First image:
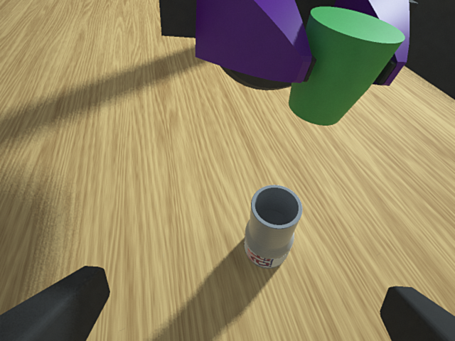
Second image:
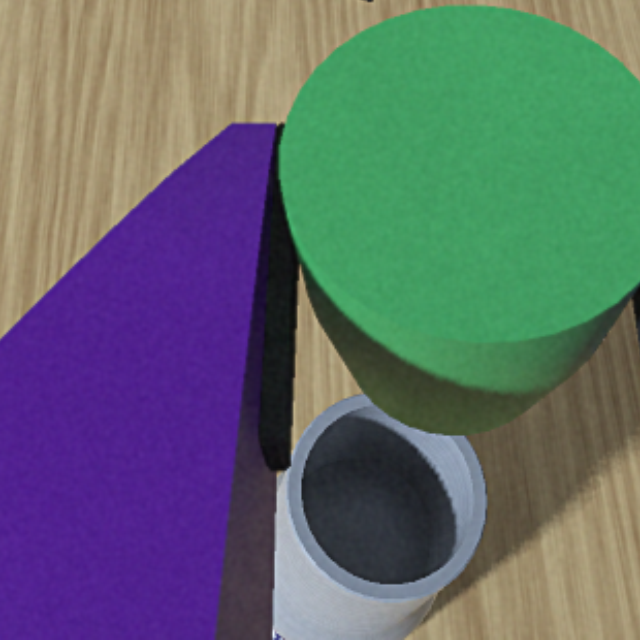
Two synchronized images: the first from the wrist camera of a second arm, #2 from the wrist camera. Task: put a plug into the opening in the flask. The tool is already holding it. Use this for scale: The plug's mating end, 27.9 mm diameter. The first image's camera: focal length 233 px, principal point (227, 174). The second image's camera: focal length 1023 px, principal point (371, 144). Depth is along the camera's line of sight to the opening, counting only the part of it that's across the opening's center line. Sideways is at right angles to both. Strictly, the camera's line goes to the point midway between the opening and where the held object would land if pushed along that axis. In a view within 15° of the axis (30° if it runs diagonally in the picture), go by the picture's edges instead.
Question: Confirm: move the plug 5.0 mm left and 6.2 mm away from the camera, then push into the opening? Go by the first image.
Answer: No. That move goes the wrong way. Tilt the plug's upper end 9° left and 5° toward the camera, pivoting on its lower end. Shift the plug 5.0 mm left and 6.2 mm toward the camera. Then push it straight in.
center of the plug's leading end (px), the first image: (314, 108)
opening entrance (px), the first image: (276, 205)
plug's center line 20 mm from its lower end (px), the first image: (337, 60)
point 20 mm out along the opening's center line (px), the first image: (280, 187)
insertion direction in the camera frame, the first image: [0.03, 0.61, 0.79]
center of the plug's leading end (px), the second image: (450, 326)
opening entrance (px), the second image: (388, 490)
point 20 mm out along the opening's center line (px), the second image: (414, 454)
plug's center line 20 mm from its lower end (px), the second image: (465, 231)
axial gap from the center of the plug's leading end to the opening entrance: 72.2 mm
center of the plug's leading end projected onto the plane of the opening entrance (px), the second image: (342, 505)
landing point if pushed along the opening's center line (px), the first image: (286, 199)
